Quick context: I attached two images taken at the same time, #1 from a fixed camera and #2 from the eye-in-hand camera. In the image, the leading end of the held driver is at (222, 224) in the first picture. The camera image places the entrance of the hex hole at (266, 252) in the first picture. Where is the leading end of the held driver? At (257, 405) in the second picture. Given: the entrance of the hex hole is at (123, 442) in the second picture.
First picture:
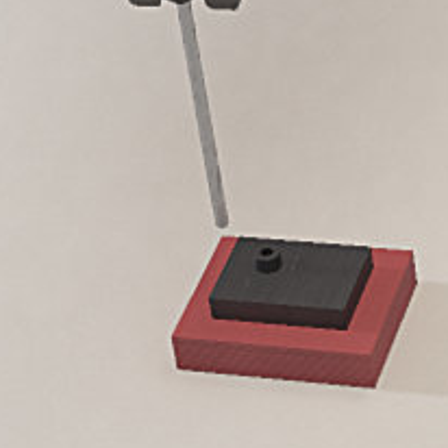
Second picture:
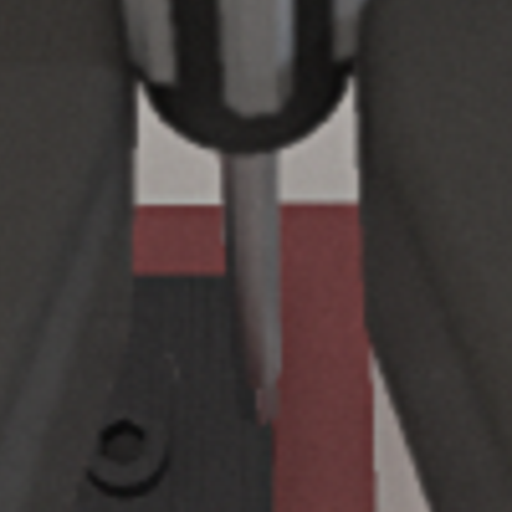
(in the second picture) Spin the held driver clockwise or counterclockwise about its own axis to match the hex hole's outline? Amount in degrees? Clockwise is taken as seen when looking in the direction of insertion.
0 degrees

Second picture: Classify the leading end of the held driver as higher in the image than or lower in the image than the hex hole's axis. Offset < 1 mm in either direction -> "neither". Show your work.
Tip at (257, 405), hex hole at (123, 442)
Gap along the axis ≈ 7.5 mm
Pushed straight in, it lands at (259, 433)
Its miss has a component of 9.0 px up in the image
Scale that way ≈ 13.42 px/mm
Offset = 9.0 / 13.42 = 0.7 mm
Final answer: neither

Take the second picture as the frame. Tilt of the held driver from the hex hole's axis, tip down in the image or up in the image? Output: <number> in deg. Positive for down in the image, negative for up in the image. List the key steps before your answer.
Tip at (257, 405)
50 mm back along its center line: (248, 163)
If it were straight, that would be at (244, 163)
The difference has a component of 0.0 px up in the image
At about 17.01 px/mm, that's 0.0 / 17.01 = 0.0 mm
Its top leans asin(0.0 / 50) = 0° that way
Final answer: 0

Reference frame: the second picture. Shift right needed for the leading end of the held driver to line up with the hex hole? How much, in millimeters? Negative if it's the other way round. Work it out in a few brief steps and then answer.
Tip at (257, 405), hex hole at (123, 442)
Gap along the axis ≈ 7.5 mm
Pushed straight in, it lands at (259, 433)
Its miss has a component of 135.9 px right
Scale that way ≈ 13.74 px/mm
Offset = 135.9 / 13.74 = 9.9 mm
Final answer: -9.9

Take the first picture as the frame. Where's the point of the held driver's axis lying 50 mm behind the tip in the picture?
(191, 47)

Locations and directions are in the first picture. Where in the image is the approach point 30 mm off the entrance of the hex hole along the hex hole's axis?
(250, 148)

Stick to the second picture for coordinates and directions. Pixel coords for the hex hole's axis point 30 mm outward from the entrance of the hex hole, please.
(97, 321)

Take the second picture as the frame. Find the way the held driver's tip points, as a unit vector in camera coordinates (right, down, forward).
[0.00, 0.39, 0.92]

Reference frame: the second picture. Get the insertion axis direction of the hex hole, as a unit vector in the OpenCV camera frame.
[0.01, 0.39, 0.92]

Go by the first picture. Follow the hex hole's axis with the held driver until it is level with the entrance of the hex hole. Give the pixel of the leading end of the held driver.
(226, 250)

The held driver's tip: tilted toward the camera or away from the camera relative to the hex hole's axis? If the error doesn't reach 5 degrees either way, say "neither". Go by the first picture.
neither
